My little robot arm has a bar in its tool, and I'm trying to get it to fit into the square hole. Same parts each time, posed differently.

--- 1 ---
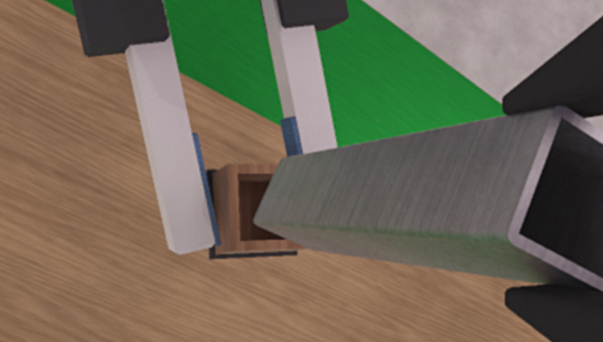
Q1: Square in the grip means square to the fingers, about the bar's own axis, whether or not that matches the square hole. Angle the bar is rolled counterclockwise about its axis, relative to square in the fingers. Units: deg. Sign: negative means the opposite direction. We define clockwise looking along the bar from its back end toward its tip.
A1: -25
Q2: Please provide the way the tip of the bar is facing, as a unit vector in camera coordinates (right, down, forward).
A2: [-0.48, 0.01, 0.88]
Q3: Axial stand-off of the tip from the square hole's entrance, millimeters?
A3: 26.5 mm

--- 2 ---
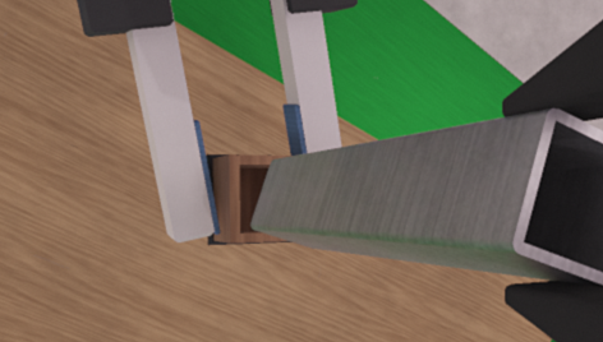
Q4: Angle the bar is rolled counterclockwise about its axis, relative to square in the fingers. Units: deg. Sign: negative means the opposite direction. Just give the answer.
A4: -19
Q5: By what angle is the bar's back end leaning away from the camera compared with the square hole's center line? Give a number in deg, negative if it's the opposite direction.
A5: 0
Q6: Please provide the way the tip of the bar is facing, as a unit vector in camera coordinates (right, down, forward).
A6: [-0.49, 0.01, 0.87]
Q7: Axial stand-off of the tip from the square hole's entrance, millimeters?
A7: 24.7 mm

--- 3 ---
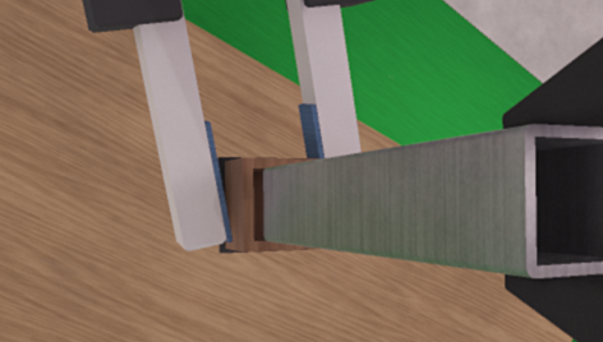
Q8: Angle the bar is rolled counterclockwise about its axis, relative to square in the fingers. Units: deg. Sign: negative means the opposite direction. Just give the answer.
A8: 0
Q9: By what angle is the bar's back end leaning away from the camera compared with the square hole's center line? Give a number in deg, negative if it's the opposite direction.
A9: 0
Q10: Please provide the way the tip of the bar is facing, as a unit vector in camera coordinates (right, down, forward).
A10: [-0.48, 0.01, 0.88]
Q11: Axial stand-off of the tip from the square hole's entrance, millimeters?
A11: 9.3 mm

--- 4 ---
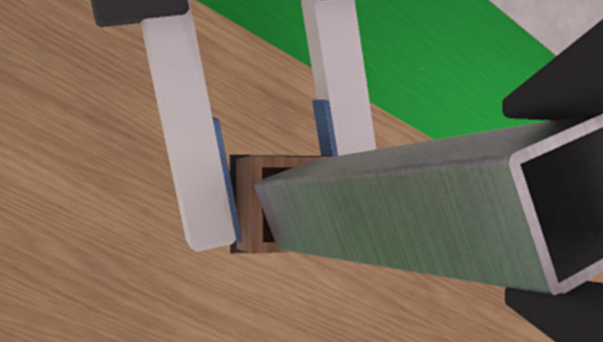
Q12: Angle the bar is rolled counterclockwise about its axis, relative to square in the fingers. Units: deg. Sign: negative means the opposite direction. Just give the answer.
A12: 21
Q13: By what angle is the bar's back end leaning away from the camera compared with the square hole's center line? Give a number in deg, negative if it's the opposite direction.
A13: 3
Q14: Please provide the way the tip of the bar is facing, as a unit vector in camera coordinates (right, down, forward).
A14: [-0.48, 0.01, 0.88]
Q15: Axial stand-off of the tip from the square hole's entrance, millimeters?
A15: 0.8 mm

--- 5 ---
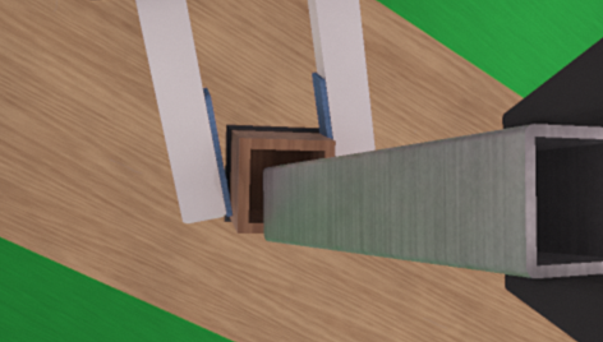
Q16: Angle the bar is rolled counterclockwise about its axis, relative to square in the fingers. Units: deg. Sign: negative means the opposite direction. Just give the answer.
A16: 0
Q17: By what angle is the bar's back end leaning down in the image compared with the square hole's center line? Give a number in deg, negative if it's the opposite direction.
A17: -10
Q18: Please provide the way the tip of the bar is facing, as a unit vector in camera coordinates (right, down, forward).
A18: [-0.48, 0.01, 0.88]
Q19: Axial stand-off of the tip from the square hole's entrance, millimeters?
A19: Can't tell exactly when looking along the axis: roughly 0 to 6 mm. A look from the side would help.

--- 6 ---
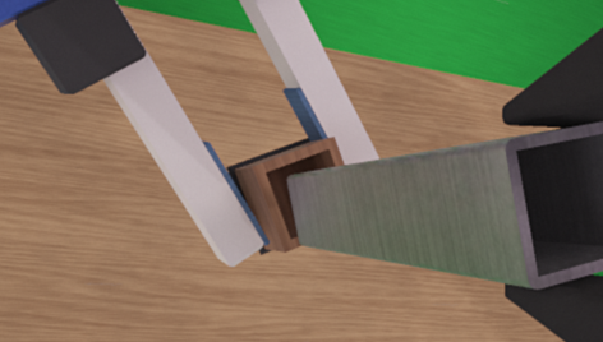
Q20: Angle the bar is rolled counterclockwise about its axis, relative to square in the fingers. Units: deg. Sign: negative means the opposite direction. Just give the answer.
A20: 11
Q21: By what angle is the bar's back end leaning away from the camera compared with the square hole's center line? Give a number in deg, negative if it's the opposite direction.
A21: -4
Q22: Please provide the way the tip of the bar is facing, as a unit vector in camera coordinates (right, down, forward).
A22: [-0.41, 0.01, 0.91]
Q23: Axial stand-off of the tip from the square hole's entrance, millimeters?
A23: 10.5 mm

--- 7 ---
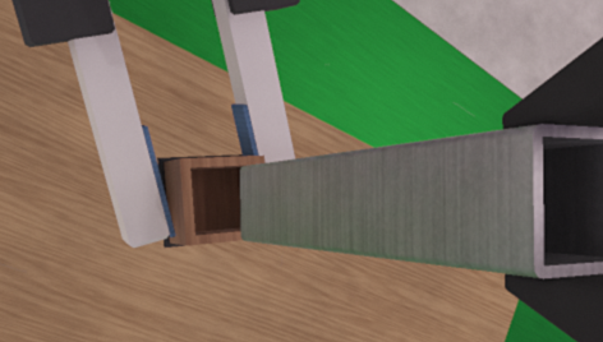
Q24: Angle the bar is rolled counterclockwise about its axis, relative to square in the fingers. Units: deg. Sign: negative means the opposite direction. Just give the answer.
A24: 0
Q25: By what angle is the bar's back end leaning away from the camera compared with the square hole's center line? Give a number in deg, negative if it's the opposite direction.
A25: 0
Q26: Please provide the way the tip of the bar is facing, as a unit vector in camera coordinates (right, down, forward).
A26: [-0.53, 0.00, 0.85]
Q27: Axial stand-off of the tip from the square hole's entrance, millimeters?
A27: 35.5 mm

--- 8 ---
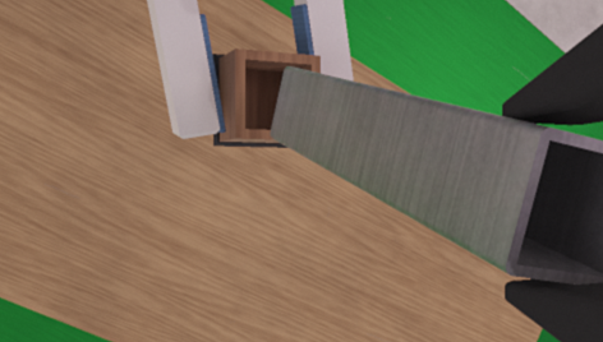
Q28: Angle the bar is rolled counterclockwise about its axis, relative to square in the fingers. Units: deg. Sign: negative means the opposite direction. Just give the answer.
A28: -10
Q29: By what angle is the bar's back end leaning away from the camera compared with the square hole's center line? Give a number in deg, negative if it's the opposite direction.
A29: -5
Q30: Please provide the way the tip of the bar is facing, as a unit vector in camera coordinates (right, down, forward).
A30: [-0.44, -0.22, 0.87]
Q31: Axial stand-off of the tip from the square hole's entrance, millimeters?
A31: 24.5 mm
